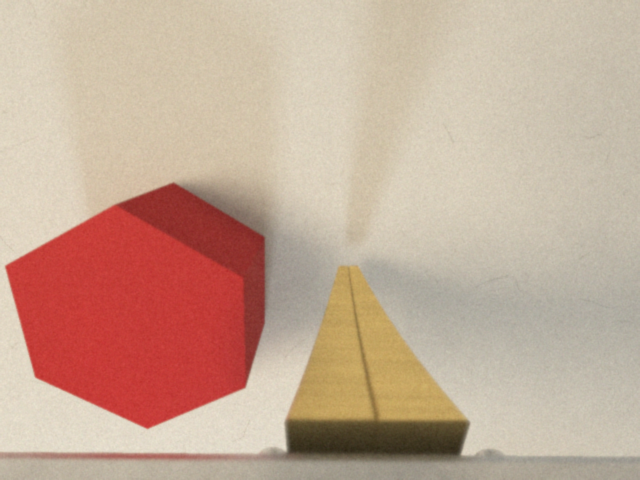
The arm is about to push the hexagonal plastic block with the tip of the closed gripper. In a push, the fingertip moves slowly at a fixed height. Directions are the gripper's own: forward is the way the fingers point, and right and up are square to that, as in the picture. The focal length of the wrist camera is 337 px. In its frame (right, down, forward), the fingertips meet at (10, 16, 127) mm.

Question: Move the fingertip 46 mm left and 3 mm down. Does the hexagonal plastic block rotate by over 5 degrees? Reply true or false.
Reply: false

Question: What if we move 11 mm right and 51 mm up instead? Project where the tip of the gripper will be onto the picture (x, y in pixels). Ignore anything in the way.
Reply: (387, 144)
